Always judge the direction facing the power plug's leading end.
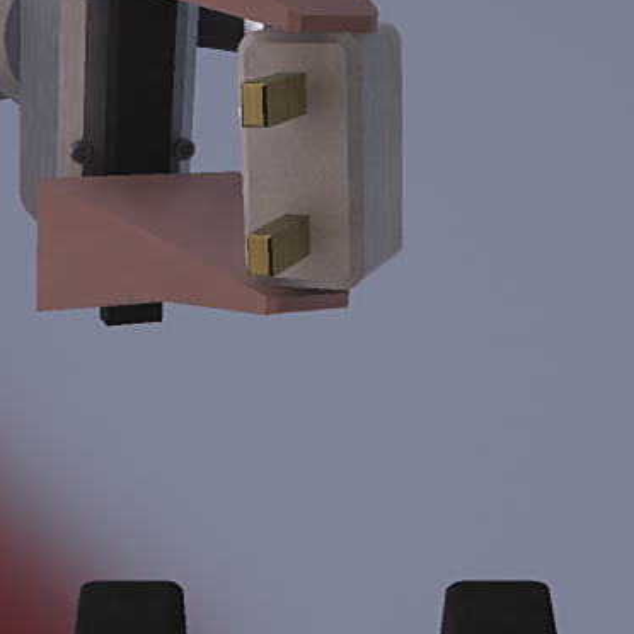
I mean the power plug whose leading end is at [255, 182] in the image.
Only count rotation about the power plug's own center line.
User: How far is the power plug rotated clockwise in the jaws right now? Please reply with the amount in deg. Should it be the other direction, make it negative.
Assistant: -8
